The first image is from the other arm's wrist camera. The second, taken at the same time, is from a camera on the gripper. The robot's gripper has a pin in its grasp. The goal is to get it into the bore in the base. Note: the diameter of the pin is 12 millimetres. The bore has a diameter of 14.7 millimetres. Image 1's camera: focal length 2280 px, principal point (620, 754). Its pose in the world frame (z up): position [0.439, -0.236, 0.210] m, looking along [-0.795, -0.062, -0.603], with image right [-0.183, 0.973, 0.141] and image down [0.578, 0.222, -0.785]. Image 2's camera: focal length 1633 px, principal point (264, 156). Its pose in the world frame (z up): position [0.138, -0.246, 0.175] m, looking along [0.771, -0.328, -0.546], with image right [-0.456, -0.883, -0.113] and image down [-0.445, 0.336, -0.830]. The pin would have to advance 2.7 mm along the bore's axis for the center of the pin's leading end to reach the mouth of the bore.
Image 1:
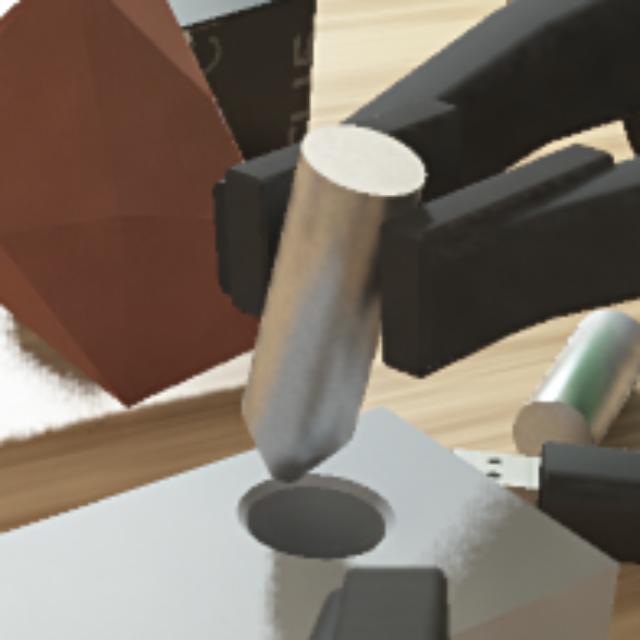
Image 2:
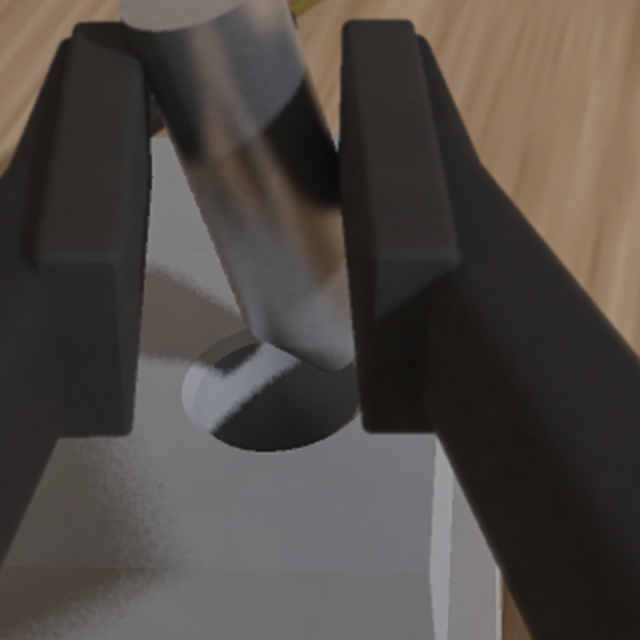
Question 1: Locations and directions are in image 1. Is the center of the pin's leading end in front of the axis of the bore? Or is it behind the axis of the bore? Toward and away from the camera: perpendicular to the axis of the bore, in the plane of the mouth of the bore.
behind
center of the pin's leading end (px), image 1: (284, 471)
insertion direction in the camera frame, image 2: [0.11, 0.83, 0.55]
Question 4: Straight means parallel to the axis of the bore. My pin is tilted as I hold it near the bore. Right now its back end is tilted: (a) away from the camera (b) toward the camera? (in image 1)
b
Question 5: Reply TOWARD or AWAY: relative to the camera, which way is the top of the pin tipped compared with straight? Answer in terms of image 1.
TOWARD
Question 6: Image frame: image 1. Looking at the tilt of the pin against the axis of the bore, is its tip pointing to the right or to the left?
left
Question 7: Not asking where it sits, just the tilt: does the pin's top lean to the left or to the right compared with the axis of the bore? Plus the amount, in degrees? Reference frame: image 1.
right, 8.7°
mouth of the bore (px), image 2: (276, 384)
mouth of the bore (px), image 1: (316, 515)
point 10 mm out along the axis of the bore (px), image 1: (322, 432)
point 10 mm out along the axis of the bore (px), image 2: (263, 294)
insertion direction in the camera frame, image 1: [-0.14, 0.78, 0.60]
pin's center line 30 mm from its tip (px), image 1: (345, 231)
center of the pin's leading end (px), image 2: (333, 357)
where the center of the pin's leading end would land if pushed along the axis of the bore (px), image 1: (283, 493)
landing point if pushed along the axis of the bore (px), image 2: (336, 381)
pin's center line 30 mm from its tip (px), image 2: (228, 73)
